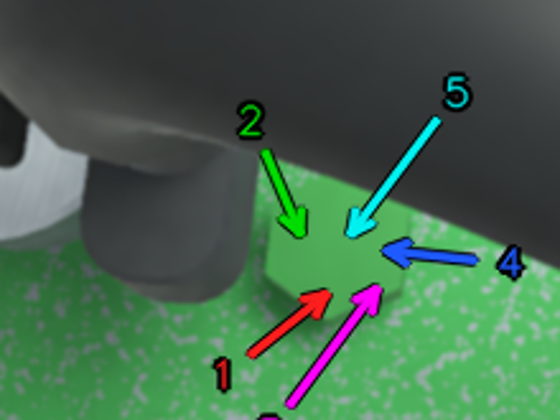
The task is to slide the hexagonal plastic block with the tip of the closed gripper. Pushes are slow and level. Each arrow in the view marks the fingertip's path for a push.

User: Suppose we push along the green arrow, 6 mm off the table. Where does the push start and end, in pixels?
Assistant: From (265, 152) to (300, 233)

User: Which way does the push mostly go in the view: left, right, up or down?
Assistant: down

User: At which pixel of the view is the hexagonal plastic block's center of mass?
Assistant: (340, 247)

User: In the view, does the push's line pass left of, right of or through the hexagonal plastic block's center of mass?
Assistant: Left of it

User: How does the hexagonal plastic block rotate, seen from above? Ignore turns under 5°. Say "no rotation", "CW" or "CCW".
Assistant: CCW
